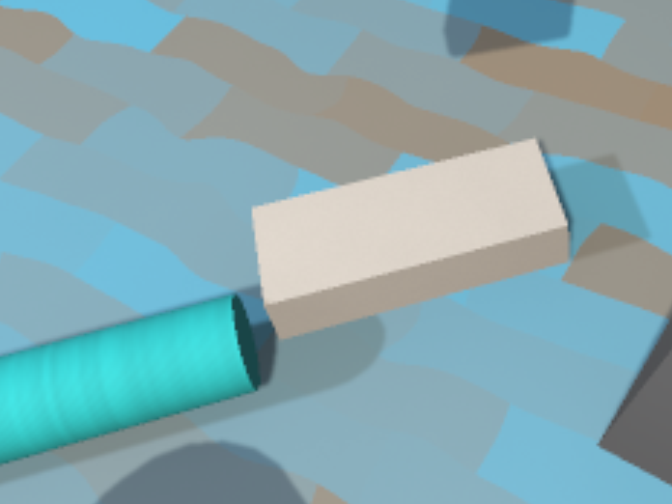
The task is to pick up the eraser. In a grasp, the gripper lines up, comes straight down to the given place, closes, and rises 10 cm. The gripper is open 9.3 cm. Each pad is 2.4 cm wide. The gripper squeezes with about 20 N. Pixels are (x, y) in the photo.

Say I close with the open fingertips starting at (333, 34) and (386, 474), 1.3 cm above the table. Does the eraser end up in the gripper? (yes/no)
no
